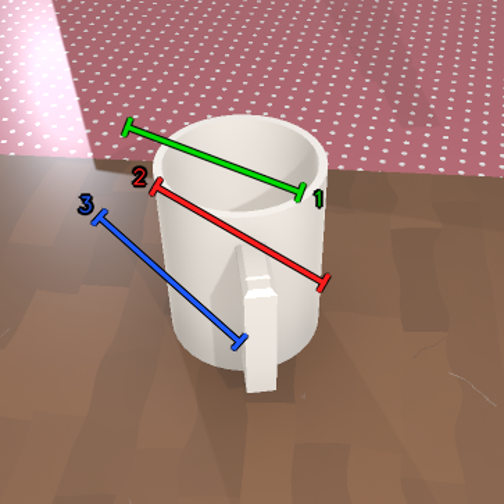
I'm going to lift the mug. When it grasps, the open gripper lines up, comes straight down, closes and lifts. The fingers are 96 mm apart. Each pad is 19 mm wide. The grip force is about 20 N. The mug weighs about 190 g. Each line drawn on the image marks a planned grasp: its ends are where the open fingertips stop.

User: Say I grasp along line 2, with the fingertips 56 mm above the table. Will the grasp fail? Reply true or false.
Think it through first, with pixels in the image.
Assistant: Open fingertips: (156, 186) and (323, 282)
Way in: clear.
The fingers overlap it by 32 mm from their tips.
Width at the pads: 69 mm
Once gripped, the pads press on it head-on.
Weight: about 190 g
Center of mass: (245, 263), 4 mm horizontally from the middle of where it's gripped
The pads can hold that.
Answer: false
